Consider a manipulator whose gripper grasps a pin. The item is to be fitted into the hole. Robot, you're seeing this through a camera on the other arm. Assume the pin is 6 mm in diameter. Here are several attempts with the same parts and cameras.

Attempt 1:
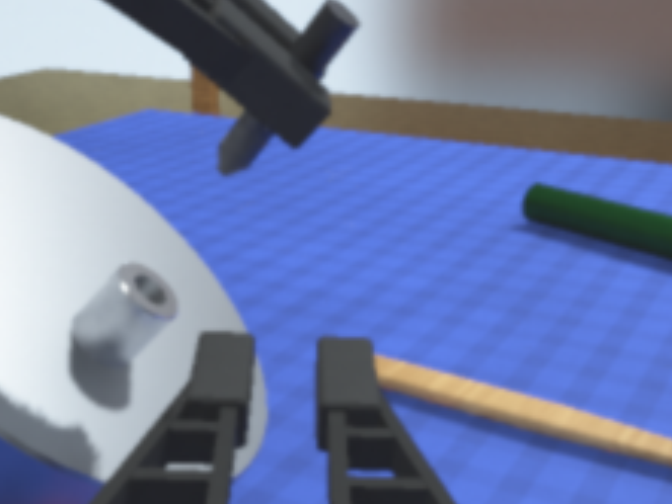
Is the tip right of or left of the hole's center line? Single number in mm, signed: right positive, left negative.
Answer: -4.8

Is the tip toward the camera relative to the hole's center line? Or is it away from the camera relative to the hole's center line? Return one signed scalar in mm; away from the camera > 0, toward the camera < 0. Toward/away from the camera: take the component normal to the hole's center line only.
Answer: 3.2

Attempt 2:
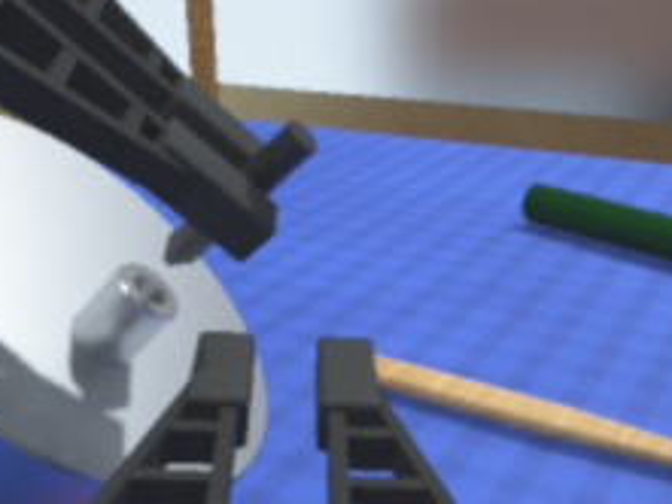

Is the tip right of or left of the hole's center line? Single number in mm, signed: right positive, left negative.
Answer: -1.2

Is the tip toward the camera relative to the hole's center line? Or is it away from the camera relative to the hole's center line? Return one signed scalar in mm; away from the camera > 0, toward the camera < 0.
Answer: -0.4

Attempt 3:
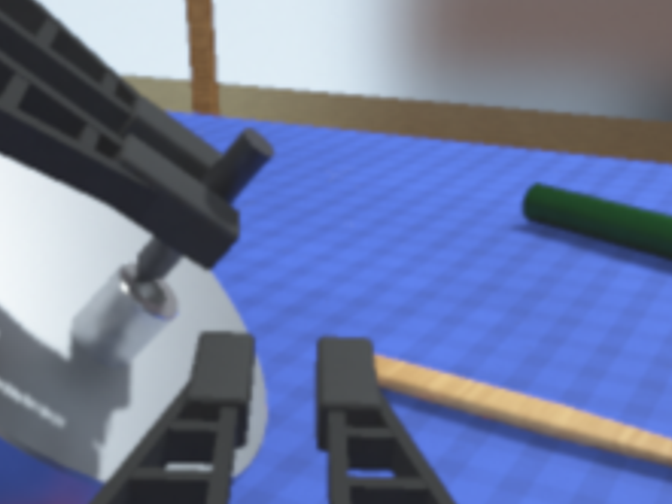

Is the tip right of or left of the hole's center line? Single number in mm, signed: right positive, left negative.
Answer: -2.4

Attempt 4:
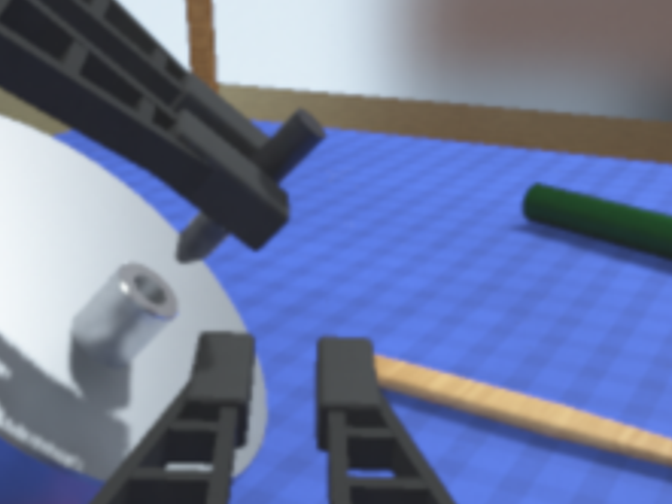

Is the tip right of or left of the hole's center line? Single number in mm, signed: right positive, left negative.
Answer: 0.0

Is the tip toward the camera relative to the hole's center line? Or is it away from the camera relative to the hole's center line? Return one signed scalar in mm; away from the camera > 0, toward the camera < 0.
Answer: 0.0

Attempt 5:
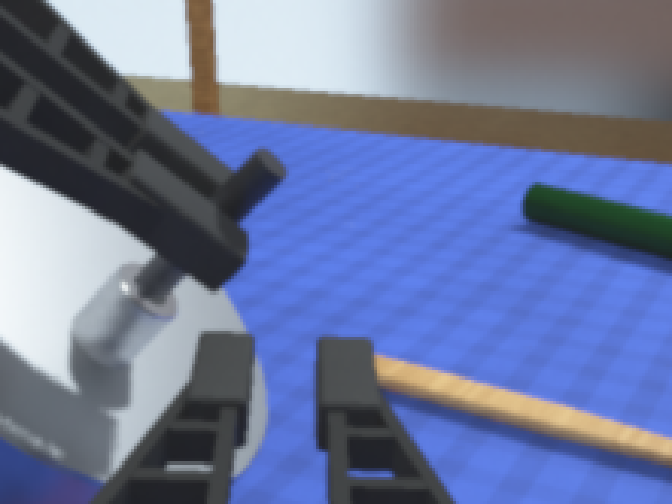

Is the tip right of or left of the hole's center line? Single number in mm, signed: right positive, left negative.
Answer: -0.5

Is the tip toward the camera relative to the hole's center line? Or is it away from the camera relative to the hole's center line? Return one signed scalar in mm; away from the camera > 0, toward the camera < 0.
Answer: -4.9

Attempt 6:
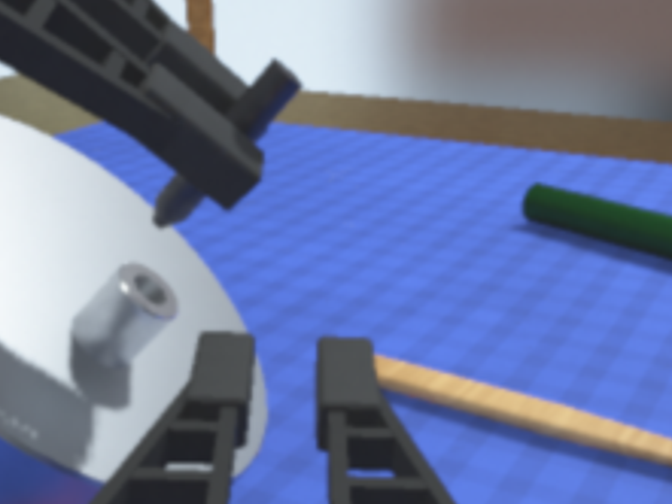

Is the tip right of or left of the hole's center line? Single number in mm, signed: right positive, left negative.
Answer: -6.4

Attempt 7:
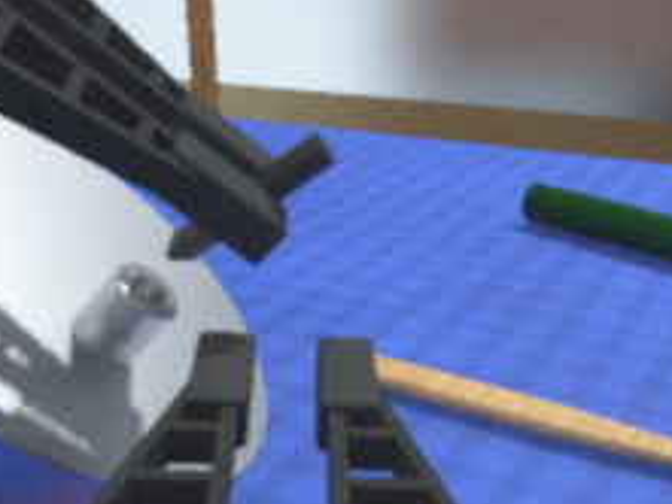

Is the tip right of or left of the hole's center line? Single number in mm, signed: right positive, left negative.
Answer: -1.6

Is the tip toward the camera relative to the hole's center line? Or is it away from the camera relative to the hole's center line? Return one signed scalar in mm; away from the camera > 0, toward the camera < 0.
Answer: 1.7
